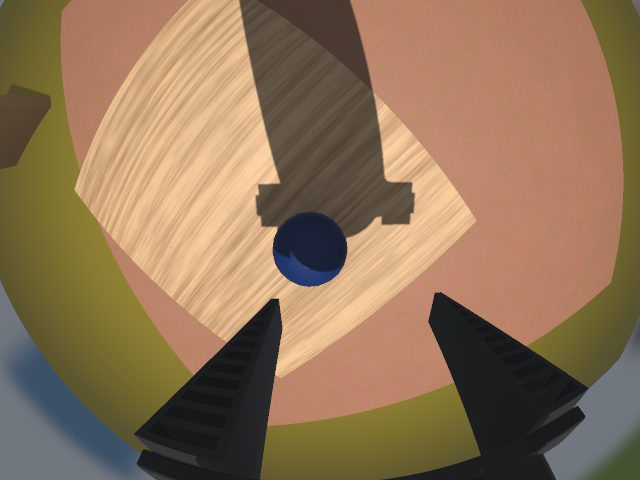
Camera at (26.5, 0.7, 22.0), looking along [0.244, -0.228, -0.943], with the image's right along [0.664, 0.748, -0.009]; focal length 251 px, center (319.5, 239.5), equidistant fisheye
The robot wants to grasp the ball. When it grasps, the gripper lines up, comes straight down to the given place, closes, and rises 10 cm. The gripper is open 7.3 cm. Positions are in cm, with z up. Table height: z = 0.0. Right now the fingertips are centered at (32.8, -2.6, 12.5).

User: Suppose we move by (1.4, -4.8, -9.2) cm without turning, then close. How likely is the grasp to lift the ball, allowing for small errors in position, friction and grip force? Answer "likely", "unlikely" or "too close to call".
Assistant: unlikely

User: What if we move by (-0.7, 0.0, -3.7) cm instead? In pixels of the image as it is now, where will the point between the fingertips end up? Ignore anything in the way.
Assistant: (343, 267)

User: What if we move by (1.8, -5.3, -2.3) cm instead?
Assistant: (305, 352)
